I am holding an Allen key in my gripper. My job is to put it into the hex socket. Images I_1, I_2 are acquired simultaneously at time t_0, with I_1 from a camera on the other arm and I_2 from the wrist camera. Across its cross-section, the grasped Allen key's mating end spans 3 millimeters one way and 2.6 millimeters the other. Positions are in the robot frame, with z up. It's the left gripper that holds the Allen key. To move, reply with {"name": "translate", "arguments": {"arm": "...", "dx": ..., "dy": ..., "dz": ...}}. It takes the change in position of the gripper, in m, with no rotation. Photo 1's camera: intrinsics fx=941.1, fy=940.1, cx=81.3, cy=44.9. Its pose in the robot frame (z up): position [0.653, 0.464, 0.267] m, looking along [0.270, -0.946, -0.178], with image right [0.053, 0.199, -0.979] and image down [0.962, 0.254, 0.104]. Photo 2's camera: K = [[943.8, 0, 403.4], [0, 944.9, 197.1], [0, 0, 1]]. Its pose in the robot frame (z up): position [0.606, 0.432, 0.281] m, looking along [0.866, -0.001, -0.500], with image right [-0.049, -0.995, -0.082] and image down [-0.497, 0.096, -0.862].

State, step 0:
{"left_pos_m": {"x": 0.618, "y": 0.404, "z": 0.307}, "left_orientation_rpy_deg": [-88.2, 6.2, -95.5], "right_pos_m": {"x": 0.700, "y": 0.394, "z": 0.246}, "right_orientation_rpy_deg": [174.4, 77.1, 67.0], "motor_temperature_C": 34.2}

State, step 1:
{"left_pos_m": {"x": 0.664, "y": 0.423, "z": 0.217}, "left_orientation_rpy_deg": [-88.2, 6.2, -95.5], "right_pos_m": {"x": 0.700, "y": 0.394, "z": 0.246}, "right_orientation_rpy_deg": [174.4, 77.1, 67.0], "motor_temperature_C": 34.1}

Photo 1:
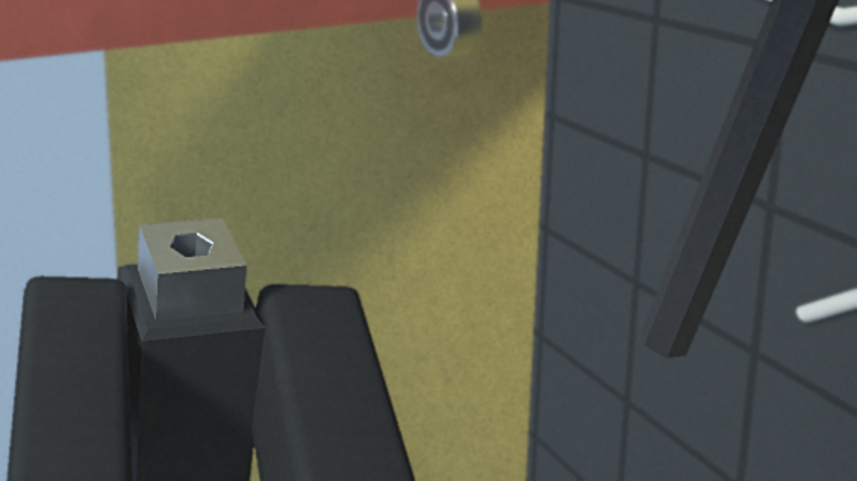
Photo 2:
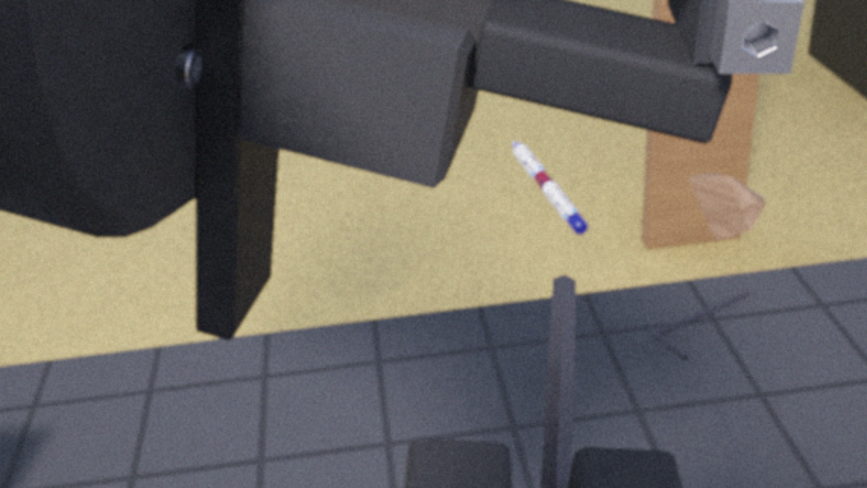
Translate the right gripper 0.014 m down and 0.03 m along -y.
{"name": "translate", "arguments": {"arm": "right", "dx": 0.000, "dy": -0.030, "dz": -0.014}}
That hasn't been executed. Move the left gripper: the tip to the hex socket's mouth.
{"name": "translate", "arguments": {"arm": "left", "dx": -0.003, "dy": -0.018, "dz": 0.029}}
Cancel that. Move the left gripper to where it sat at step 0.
{"name": "translate", "arguments": {"arm": "left", "dx": -0.046, "dy": -0.019, "dz": 0.090}}
